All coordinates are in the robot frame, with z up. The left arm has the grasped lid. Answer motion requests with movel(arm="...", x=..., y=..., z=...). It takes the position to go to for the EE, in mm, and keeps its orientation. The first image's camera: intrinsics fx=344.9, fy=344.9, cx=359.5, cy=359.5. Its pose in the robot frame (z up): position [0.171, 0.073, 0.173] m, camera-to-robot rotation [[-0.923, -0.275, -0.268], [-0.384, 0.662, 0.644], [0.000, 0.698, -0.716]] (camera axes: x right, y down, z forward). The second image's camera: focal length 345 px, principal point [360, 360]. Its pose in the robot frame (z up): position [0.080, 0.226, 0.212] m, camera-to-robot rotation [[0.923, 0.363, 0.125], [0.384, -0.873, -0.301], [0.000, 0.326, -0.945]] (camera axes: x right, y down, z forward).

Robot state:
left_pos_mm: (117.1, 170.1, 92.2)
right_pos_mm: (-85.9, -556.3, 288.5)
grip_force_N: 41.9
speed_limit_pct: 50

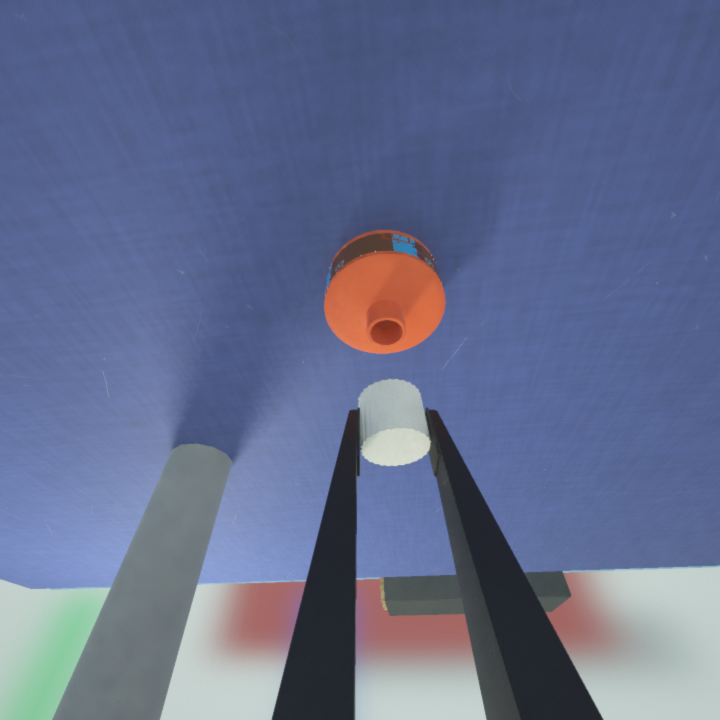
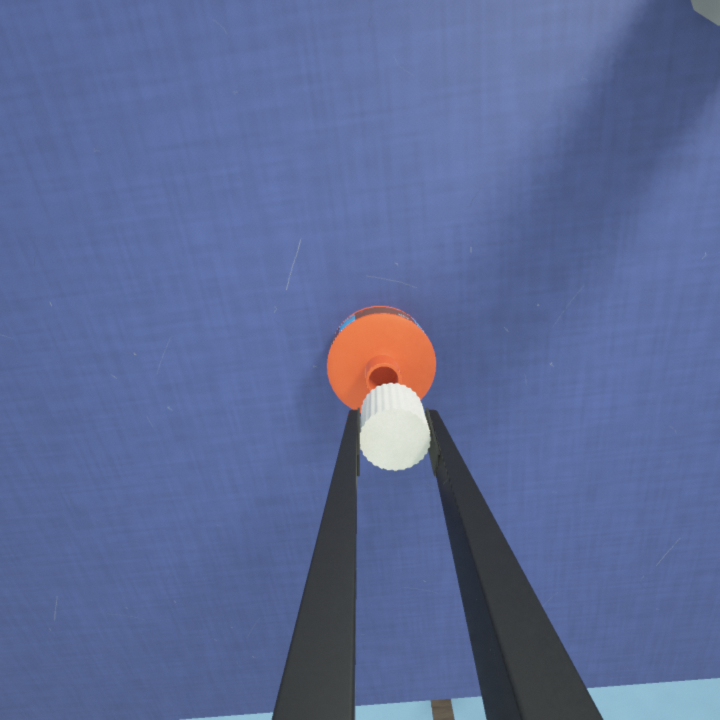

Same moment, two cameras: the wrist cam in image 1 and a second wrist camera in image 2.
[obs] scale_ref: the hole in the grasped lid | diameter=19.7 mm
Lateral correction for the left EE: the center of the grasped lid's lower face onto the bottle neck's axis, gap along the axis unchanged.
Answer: movel(arm="left", x=117.3, y=167.5, z=92.2)
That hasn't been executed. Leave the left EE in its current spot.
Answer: movel(arm="left", x=117.1, y=170.1, z=92.2)
